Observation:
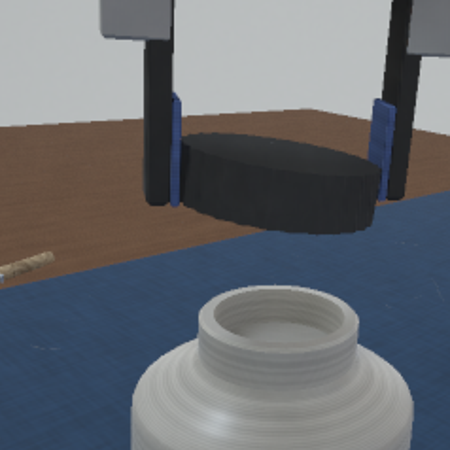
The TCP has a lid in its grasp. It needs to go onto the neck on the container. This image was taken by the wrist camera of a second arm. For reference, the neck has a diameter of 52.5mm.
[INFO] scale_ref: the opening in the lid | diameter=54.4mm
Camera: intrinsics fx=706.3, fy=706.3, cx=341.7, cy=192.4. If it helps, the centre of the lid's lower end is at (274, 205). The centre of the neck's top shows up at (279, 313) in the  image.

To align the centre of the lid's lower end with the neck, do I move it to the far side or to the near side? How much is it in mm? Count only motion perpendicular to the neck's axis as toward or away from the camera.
16.8 mm to the far side

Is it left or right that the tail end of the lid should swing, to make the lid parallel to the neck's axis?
Left

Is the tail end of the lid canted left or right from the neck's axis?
Right
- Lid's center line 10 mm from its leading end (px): (279, 171)
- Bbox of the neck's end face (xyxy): [202, 285, 355, 348]
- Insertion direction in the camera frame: [-0.07, 0.97, 0.24]
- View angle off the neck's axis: 66°
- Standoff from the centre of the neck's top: 41.3 mm
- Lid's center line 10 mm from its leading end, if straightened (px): (276, 171)
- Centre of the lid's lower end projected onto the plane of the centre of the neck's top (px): (268, 335)
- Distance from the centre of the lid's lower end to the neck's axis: 17.1 mm
